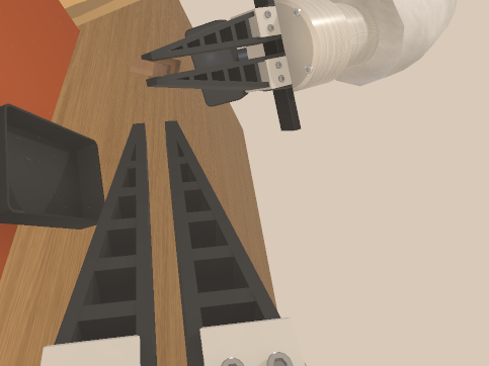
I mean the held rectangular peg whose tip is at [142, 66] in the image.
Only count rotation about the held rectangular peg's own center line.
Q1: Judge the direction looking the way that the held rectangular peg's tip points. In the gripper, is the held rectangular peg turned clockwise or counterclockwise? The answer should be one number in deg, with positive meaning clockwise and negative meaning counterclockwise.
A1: -24.3
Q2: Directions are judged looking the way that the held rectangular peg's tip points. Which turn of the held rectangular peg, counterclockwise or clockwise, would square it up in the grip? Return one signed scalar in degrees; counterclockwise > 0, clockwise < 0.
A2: -24.3
